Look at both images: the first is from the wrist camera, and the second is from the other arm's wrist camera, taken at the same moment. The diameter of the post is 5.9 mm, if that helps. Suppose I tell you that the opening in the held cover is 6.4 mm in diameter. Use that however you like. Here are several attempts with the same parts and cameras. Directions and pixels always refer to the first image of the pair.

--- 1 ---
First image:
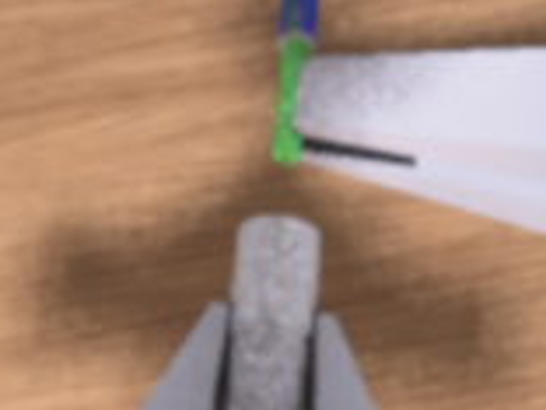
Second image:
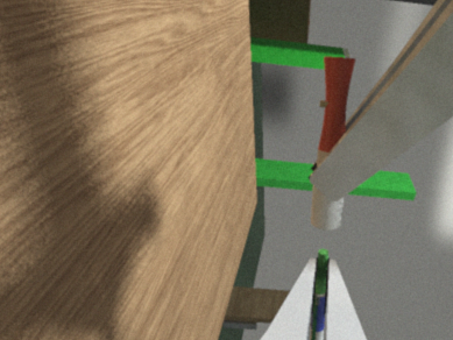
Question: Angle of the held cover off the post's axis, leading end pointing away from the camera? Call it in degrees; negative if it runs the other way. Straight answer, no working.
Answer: 0
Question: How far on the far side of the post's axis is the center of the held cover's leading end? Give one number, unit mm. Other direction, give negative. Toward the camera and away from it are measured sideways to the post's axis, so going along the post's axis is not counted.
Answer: 0.0

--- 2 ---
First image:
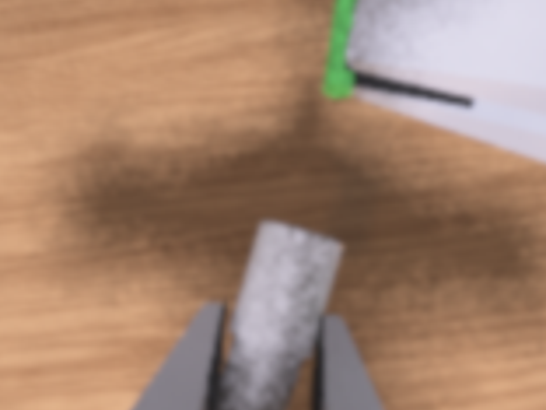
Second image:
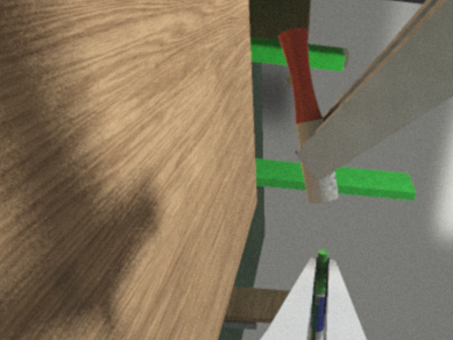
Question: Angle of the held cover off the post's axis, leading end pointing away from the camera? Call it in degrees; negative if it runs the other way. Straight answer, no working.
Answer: -15
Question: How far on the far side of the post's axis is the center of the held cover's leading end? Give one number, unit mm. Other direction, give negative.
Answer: 2.2

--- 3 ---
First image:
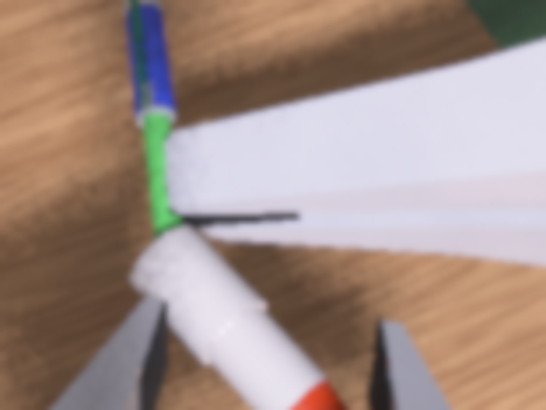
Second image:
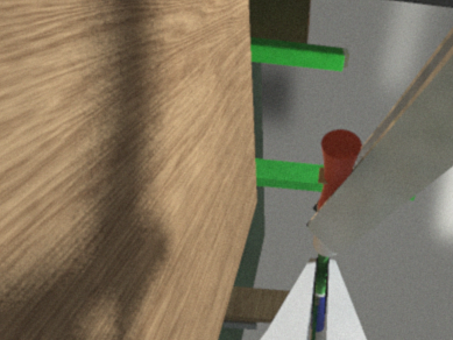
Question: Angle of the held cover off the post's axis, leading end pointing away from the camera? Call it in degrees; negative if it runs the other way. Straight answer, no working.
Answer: 2
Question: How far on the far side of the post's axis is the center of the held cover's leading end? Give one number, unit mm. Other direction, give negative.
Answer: -1.9

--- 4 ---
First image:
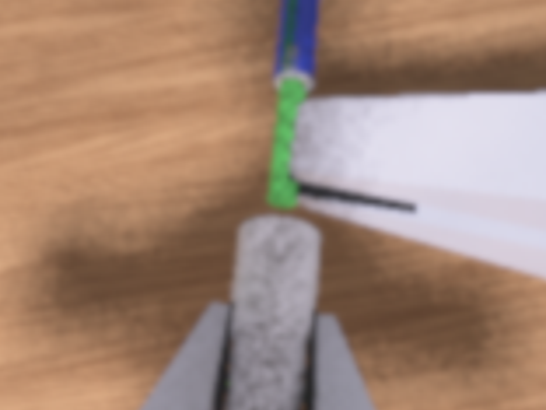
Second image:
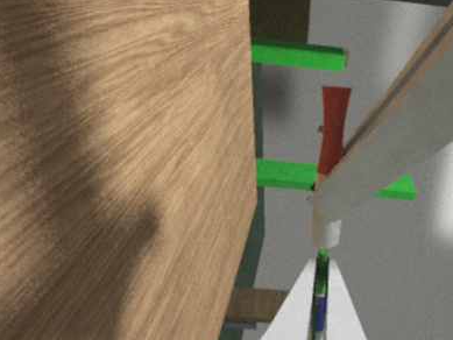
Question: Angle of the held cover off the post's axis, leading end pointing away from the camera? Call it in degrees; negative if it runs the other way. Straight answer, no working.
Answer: 0
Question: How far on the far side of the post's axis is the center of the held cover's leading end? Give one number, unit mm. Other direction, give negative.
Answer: 0.0

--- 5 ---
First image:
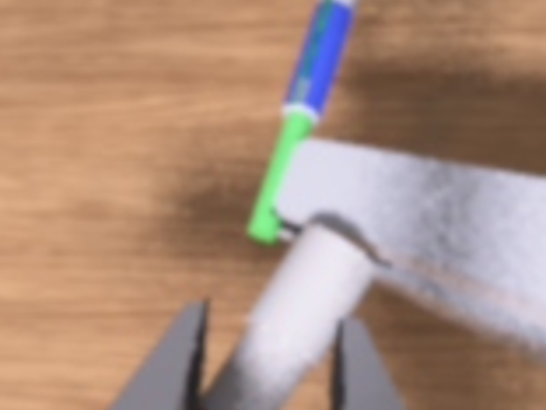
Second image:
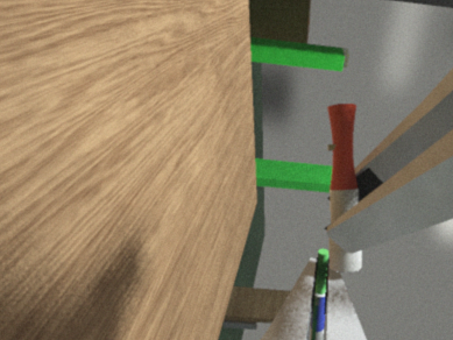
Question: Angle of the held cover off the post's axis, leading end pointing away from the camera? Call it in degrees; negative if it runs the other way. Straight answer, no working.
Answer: -8
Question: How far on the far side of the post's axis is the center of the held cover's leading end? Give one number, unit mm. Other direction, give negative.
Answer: -12.8

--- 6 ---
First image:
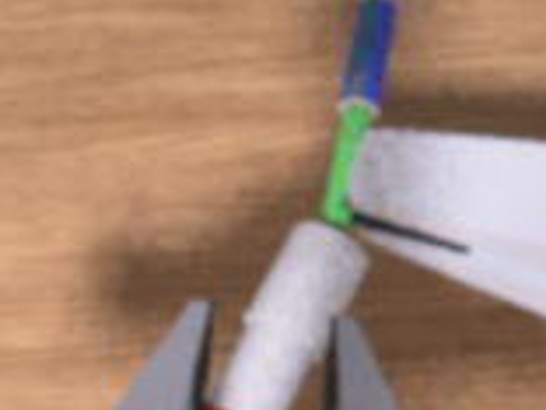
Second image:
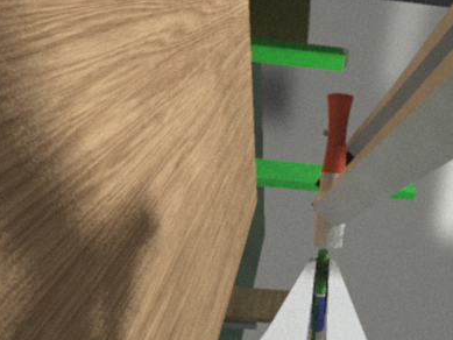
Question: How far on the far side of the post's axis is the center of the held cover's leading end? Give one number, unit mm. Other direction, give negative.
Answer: -2.0
